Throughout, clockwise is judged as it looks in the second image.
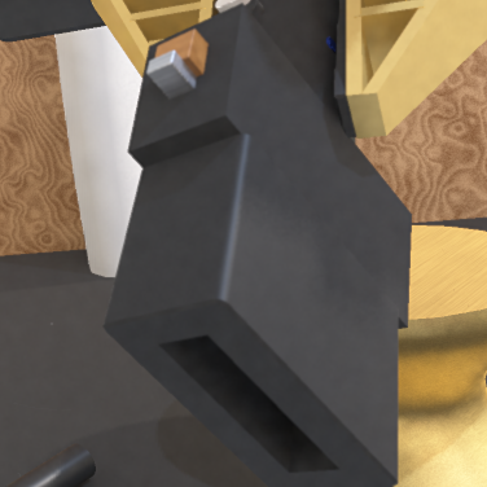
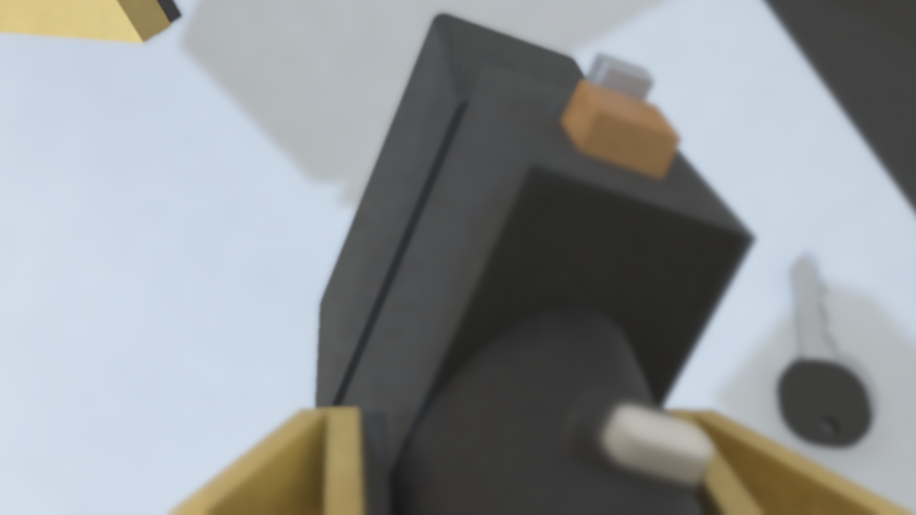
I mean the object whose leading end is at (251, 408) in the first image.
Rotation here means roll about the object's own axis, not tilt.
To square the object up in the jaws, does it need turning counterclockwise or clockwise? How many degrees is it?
19° counterclockwise
